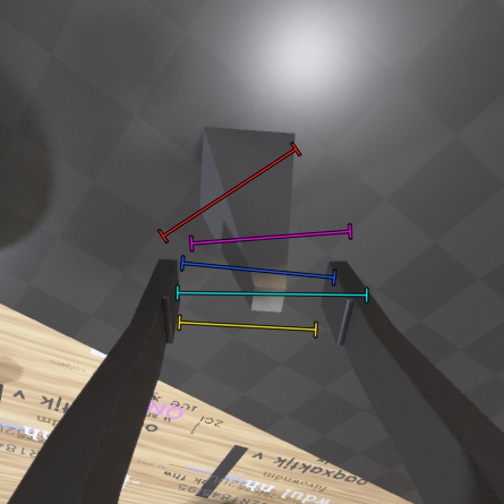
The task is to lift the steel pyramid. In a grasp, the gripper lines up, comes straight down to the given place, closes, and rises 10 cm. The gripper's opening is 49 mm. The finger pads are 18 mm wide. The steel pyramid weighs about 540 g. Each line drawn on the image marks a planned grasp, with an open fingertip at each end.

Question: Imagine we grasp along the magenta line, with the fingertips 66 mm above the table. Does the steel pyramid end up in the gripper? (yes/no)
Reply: yes
